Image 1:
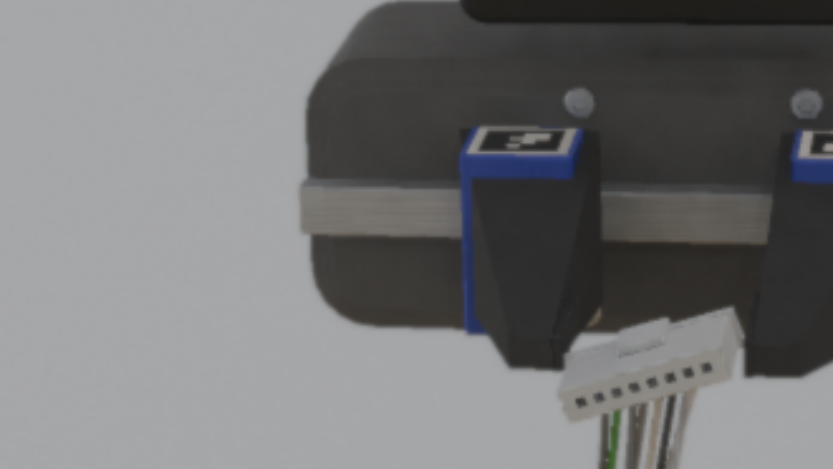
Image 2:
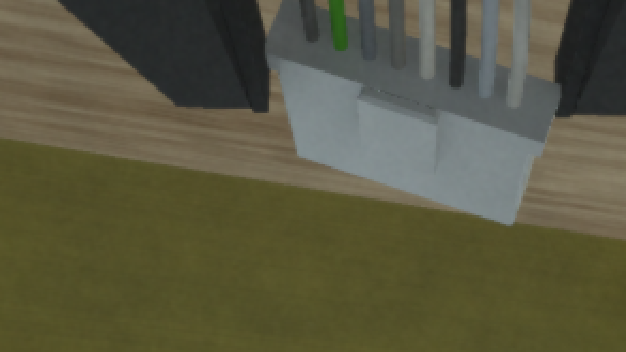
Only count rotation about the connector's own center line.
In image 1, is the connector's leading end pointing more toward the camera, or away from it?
Toward
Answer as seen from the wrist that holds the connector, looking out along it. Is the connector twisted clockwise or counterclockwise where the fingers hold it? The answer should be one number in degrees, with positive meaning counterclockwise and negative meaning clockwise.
-19
